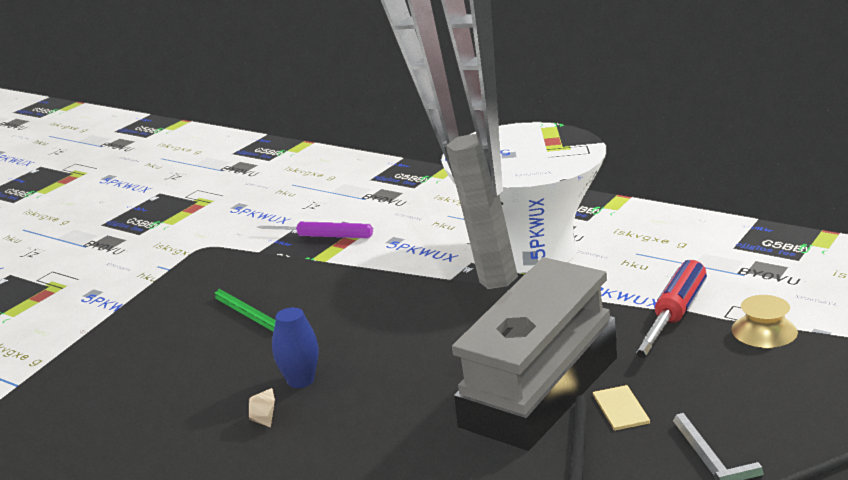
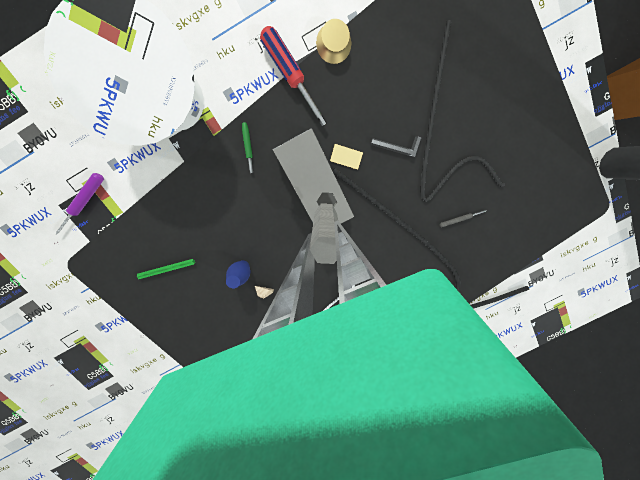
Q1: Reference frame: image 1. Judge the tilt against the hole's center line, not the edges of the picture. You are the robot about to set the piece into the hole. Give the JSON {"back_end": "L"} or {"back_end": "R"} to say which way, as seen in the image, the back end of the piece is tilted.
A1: {"back_end": "L"}

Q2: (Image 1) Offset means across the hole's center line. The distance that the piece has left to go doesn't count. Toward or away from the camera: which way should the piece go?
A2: Toward the camera

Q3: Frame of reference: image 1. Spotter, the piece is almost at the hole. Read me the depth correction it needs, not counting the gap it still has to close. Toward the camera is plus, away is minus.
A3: +1.9 mm

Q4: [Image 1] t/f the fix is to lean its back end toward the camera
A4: true

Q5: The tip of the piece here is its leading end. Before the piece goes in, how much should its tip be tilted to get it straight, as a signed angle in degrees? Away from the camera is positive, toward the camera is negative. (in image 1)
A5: +3.9°

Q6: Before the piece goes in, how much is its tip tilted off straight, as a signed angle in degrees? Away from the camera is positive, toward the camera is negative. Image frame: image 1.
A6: -3.9°

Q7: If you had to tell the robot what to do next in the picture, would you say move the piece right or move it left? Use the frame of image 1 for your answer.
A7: I'd say move it right.

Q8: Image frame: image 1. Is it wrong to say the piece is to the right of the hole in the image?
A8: Yes
